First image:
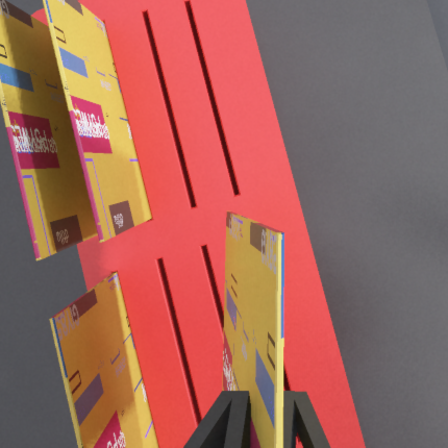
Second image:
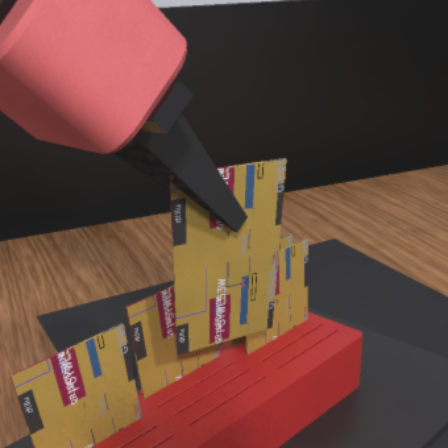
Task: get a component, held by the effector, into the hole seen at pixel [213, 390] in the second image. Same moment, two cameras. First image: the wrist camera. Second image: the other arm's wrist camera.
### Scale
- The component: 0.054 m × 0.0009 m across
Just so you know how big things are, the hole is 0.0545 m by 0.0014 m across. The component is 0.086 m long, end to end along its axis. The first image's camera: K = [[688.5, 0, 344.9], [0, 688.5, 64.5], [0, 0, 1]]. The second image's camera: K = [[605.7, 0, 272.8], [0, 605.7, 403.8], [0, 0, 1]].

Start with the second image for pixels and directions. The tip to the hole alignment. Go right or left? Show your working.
Tip at (226, 340), hole at (213, 390)
Gap along the axis ≈ 26.7 mm
Pushed straight in, it lands at (230, 385)
Its miss has a component of 17.5 px right
Scale that way ≈ 1.92 px/mm
Offset = 17.5 / 1.92 = 9.1 mm
So: left

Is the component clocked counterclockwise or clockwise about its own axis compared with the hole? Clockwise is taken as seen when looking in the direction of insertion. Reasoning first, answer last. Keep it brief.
Across its tip, its midline runs from (179, 354) to (269, 328)
Matched to the hole, that would run from (187, 361) to (260, 321)
So it's rolled about 16° clockwise
So: clockwise

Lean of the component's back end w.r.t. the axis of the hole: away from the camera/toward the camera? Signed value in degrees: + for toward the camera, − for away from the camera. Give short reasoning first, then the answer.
Tip at (226, 340)
50 mm back along its center line: (228, 248)
If it were straight, that would be at (218, 244)
The difference has a component of 3.8 px toward the camera
At about 0.84 px/mm, that's 3.8 / 0.84 = 4.5 mm
Its back end leans asin(4.5 / 50) = 5° that way, so its tip points away from the camera
So: 5

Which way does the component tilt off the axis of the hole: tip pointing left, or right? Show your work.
Tip at (226, 340)
50 mm back along its center line: (228, 248)
If it were straight, that would be at (218, 244)
The difference has a component of 10.1 px right
At about 2.24 px/mm, that's 10.1 / 2.24 = 4.5 mm
Its back end leans asin(4.5 / 50) = 5° that way, so its tip points left
So: left

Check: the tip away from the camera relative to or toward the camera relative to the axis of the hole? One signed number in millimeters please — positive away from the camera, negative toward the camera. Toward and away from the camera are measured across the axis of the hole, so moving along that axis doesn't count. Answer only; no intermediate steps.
3.9

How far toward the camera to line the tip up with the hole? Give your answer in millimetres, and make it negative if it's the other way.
3.9

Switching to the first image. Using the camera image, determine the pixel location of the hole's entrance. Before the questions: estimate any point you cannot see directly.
(229, 349)

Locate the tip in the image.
(225, 335)

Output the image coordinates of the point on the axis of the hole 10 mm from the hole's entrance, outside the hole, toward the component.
(227, 360)

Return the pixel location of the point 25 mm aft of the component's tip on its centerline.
(233, 362)

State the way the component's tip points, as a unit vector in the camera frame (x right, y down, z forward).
[-0.23, 0.18, 0.96]

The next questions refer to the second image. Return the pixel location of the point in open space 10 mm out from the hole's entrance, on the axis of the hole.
(211, 374)

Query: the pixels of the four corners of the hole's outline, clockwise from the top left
(173, 413), (247, 369), (248, 369), (175, 415)

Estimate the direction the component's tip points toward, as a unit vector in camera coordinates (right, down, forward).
[-0.07, 0.76, 0.65]

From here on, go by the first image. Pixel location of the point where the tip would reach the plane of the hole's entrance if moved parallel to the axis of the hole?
(231, 309)
